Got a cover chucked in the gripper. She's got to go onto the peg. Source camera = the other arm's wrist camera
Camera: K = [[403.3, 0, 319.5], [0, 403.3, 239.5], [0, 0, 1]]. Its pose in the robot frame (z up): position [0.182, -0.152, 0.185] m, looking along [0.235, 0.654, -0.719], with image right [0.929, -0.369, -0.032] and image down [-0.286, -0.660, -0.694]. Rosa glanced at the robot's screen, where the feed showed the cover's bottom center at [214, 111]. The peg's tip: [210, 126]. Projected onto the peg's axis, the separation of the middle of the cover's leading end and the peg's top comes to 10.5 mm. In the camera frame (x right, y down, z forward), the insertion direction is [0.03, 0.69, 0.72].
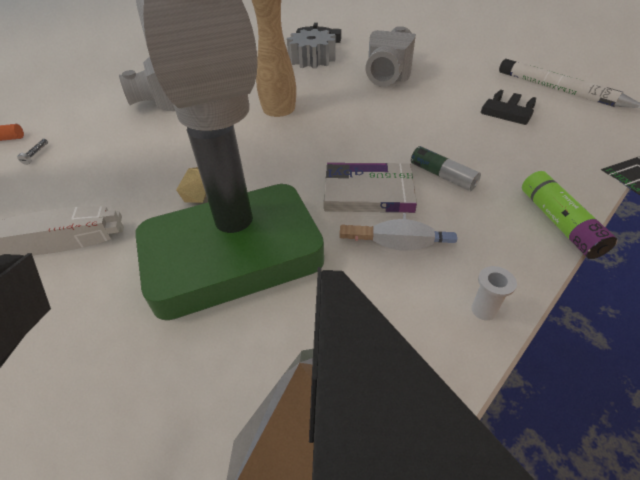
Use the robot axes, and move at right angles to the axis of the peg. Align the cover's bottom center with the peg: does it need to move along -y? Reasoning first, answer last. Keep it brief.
Move right ≈ -3.6 mm, along [1.00, -0.08, 0.00]
Move farther from the camera ≈ 5.7 mm, along [0.08, 1.00, 0.00]
y: -3.6 × -0.08 + 5.7 × 1.0 = 6.0 mm
=> no
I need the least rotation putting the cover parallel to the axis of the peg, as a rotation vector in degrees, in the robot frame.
[-2, 0, 0]
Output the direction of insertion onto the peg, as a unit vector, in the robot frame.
[0.00, 0.00, -1.00]
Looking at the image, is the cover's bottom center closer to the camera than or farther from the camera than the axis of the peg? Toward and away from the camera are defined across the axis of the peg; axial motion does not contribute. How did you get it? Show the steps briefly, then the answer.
Bottom at [214, 111], peg at [210, 126]
Gap along the axis ≈ 10.5 mm
Pushed straight on, it lands at [218, 130]
Its miss has a component of 5.9 px closer to the camera
Scale that way ≈ 1.04 px/mm
Offset = 5.9 / 1.04 = 5.7 mm
=> closer
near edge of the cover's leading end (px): [218, 129]
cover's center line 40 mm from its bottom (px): [192, 19]
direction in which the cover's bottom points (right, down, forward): [0.02, 0.67, 0.74]
